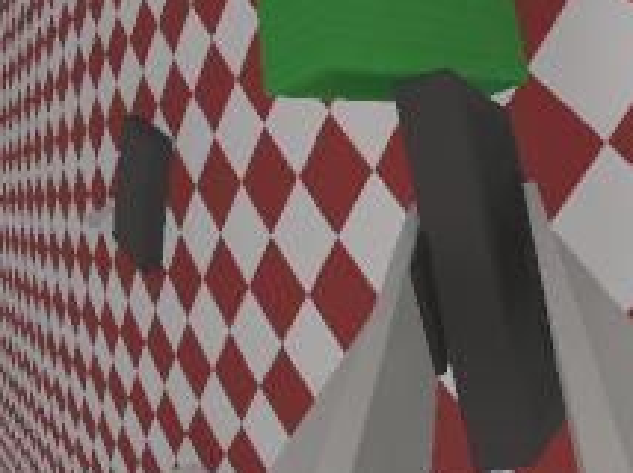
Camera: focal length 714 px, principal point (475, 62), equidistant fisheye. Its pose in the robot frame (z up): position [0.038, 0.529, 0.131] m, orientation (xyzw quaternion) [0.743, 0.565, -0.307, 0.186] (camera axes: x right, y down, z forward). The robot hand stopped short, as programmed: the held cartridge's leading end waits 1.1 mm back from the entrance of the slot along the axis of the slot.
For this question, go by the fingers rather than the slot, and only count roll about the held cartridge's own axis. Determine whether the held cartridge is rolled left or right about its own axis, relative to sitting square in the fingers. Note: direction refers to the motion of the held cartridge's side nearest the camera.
Left

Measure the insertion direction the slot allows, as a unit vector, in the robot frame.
[-1.00, 0.00, 0.00]

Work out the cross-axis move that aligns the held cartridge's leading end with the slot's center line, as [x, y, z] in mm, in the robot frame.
[0.0, -0.4, 12.2]

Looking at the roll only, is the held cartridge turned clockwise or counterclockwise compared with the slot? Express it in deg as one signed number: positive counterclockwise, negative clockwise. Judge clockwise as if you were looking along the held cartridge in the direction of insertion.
-27

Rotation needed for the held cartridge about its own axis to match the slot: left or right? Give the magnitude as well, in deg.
Left, 27 degrees

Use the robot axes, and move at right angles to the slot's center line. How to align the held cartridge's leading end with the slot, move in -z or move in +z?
+z

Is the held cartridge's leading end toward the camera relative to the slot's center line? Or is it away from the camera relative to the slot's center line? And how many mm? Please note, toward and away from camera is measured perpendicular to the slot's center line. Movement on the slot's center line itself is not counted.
Can't tell exactly from this view: probably between 4.0 mm away and 14.0 mm away. I'd look again from closer, or from another side.

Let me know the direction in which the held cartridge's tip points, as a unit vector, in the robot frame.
[-1.00, -0.06, -0.01]

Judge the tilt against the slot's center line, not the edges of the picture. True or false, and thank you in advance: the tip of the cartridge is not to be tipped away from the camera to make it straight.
True

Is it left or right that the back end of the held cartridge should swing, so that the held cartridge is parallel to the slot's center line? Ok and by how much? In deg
Left, 2 degrees

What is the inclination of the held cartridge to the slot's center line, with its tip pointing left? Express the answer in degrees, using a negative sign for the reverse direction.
2
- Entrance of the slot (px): (407, 89)
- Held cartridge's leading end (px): (457, 97)
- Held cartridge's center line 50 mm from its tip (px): (514, 358)
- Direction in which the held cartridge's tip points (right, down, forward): [-0.21, -0.93, 0.29]
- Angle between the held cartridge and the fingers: 66 degrees
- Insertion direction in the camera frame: [-0.17, -0.95, 0.25]
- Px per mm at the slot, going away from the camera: 1.3
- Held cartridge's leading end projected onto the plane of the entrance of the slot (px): (456, 91)
